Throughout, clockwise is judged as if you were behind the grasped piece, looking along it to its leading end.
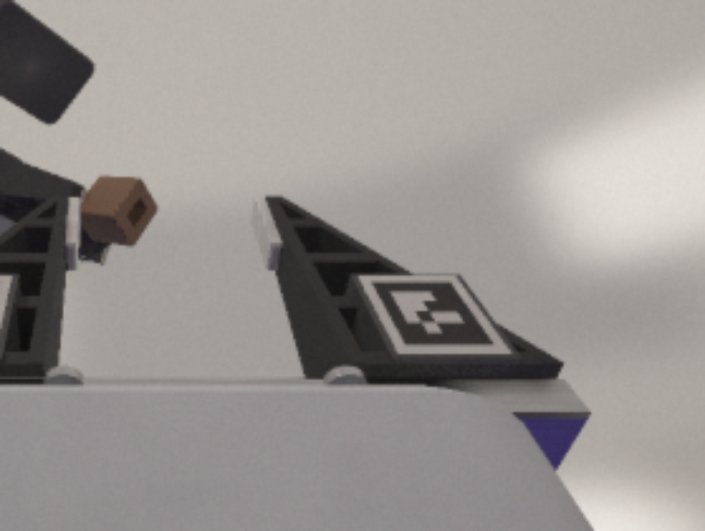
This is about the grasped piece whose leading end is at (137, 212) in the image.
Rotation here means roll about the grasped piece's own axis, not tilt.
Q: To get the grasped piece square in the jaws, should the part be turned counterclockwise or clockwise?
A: Clockwise
